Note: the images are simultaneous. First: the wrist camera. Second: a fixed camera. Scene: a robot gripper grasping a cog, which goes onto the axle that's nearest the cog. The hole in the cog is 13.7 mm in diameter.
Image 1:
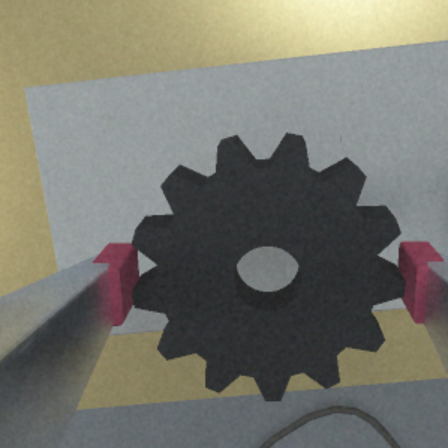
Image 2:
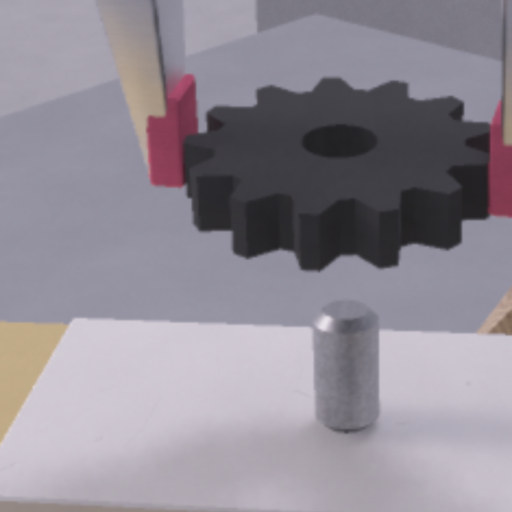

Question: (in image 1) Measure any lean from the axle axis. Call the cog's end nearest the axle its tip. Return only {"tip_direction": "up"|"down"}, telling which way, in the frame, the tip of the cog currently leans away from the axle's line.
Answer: {"tip_direction": "up"}

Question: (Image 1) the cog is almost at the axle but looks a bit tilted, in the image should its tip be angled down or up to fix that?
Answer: its tip should be angled down.

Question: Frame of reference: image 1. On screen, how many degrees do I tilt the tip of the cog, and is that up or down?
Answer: 5°, down

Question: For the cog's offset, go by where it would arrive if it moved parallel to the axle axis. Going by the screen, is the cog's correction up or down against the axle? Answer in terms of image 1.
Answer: The correction is up on the screen.

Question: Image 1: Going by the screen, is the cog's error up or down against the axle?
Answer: The error is down on the screen.

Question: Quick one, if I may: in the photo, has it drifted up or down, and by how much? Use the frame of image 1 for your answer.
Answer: Down, 4.3 mm
